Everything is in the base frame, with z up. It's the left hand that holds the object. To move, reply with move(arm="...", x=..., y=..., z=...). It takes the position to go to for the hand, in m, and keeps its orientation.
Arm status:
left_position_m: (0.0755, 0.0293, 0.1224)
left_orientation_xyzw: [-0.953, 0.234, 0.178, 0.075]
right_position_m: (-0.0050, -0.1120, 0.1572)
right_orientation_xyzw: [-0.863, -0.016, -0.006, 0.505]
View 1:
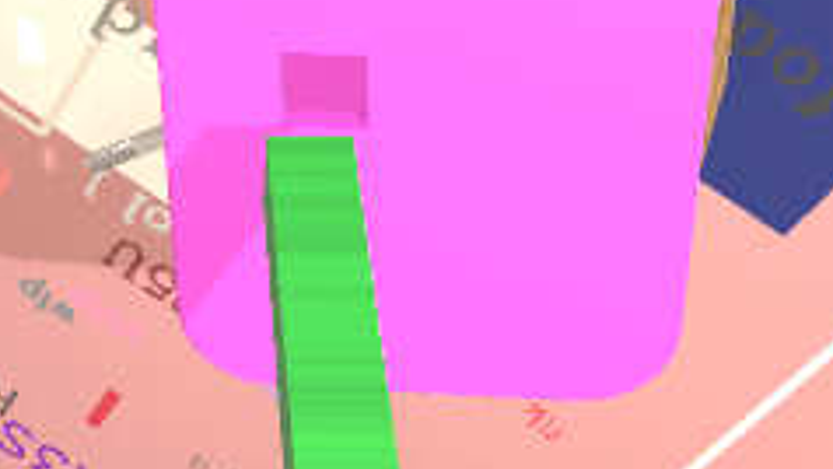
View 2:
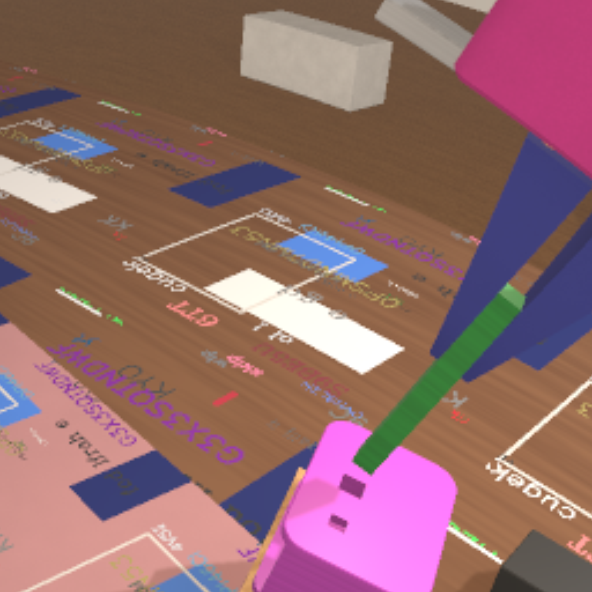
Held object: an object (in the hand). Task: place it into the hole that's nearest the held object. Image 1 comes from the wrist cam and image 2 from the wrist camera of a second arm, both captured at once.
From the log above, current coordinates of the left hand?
(0.0755, 0.0293, 0.1224)
